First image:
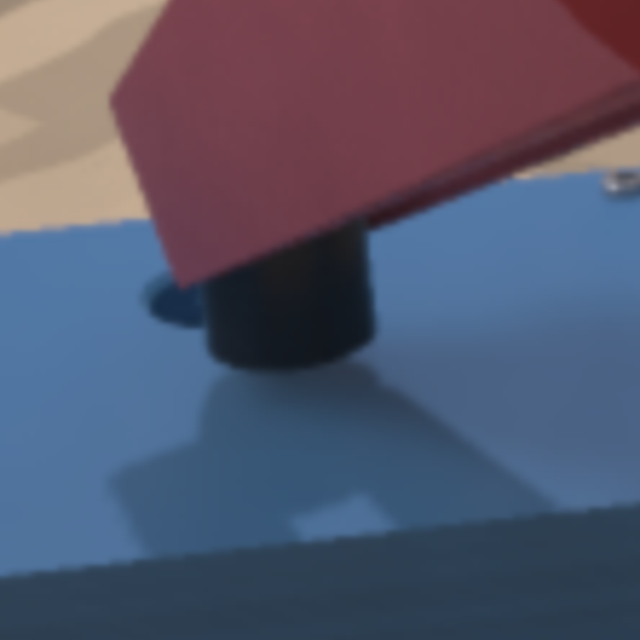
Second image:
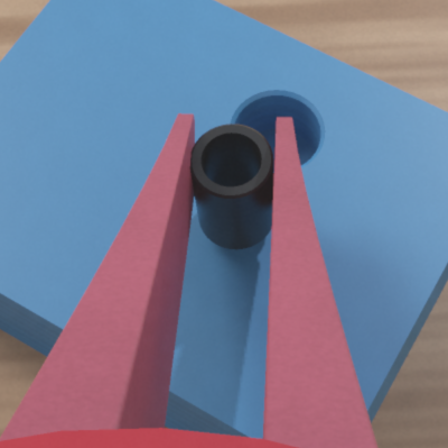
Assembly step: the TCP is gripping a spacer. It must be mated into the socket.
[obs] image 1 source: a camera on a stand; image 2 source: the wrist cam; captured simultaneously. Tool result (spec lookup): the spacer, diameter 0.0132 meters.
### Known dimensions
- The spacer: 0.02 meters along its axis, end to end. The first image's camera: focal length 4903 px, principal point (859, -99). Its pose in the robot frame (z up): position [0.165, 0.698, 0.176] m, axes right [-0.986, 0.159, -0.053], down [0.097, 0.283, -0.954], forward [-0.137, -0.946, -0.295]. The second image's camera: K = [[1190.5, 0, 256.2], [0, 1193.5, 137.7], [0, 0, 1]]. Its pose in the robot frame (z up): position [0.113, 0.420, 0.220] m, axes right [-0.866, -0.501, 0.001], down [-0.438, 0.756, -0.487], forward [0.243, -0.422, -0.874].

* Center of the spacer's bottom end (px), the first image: (291, 336)
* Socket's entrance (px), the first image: (247, 289)
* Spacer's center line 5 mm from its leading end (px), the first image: (284, 276)
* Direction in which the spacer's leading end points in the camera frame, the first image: [0.07, 0.95, 0.32]
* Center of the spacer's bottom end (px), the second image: (236, 213)
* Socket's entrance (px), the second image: (277, 130)
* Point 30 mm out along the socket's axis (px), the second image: (280, 37)
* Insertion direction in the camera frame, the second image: [0.00, 0.49, 0.87]
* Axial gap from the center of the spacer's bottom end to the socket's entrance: 3.1 mm
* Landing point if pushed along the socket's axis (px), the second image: (236, 221)
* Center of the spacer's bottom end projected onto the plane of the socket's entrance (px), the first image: (295, 374)
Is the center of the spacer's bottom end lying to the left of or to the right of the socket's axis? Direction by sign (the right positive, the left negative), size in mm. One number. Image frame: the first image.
3.1
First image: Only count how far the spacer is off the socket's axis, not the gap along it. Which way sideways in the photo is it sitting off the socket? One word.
right
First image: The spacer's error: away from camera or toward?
Toward the camera.
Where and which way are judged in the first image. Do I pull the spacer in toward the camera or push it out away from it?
Push it out away from the camera, 19.1 mm.
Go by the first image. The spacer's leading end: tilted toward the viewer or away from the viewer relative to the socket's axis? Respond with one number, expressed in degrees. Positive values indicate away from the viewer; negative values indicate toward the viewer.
1.4
